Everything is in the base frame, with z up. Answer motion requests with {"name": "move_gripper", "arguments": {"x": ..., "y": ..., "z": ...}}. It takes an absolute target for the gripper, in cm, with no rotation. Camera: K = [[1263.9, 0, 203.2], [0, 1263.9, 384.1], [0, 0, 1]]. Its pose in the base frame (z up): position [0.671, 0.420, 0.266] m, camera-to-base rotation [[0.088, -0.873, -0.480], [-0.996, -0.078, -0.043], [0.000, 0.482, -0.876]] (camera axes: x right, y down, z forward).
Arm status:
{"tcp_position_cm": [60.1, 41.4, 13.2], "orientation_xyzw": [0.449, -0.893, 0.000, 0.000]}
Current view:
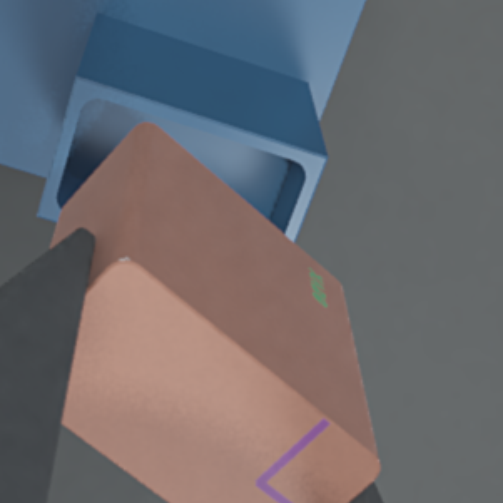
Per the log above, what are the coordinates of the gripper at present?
[60.1, 41.4, 13.2]
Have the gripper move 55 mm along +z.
{"name": "move_gripper", "arguments": {"x": 60.1, "y": 41.4, "z": 18.7}}
